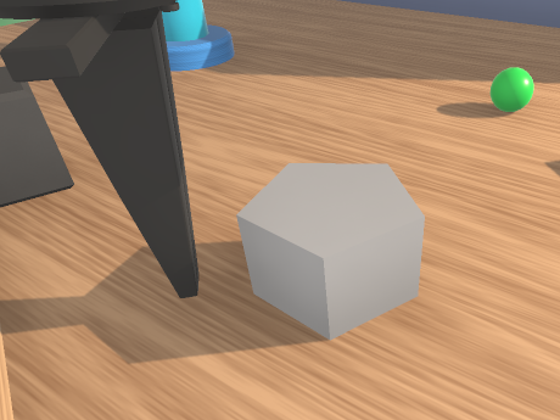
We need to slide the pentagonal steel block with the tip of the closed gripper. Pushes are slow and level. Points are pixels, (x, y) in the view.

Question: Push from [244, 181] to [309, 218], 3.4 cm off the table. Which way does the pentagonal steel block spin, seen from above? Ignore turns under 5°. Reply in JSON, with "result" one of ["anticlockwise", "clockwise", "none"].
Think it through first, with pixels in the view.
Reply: In the view, it goes mostly right.
The center of mass is at [335, 241]. Projected to the push's height, it's at [333, 213].
The push's line passes below the center of mass.
Pushing right, below the center of mass, turns it counterclockwise.
Answer: {"result": "anticlockwise"}
